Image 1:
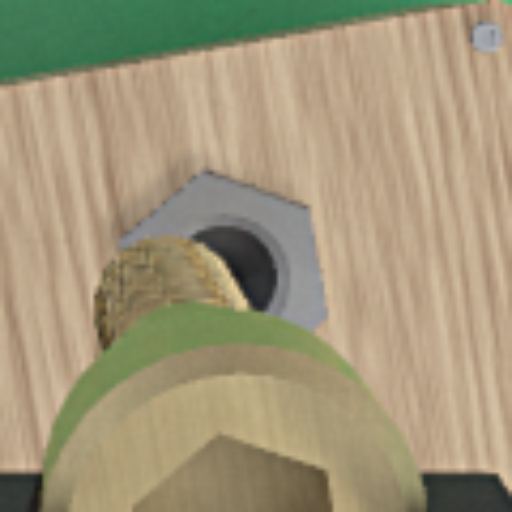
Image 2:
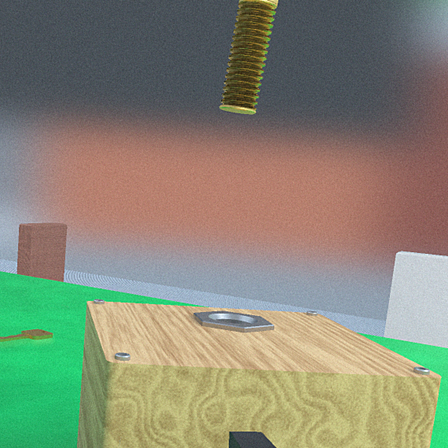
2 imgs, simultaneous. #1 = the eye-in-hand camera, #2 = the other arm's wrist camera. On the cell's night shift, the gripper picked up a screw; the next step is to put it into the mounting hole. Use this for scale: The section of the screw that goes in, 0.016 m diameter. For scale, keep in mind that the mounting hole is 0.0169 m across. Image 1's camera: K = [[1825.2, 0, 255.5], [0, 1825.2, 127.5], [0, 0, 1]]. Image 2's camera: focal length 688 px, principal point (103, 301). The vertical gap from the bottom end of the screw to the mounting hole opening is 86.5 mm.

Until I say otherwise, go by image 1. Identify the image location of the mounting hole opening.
(223, 280)
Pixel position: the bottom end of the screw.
(164, 304)
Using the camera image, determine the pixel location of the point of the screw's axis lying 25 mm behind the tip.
(178, 349)
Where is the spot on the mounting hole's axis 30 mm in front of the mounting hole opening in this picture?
(223, 311)
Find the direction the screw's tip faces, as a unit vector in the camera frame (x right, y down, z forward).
[-0.10, -0.08, 0.99]
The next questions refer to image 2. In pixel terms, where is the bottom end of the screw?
(237, 111)
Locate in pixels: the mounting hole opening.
(232, 318)
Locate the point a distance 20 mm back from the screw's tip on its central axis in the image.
(246, 61)
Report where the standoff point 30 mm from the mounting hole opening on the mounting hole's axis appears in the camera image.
(240, 248)
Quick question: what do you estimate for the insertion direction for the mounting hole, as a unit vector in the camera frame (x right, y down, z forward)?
[-0.07, 0.98, 0.18]
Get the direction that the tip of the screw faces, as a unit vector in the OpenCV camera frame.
[-0.16, 0.97, 0.20]
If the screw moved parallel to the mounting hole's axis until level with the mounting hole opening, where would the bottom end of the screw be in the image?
(216, 312)
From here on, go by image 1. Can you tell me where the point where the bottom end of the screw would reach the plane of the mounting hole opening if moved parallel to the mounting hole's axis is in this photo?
(184, 216)
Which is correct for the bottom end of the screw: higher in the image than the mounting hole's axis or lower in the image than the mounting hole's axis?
higher
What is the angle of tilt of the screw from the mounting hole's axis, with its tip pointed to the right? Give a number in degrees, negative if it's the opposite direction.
-5
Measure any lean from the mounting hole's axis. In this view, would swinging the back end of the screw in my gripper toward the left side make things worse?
No
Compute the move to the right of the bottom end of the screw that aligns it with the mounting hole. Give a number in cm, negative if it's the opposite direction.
0.62
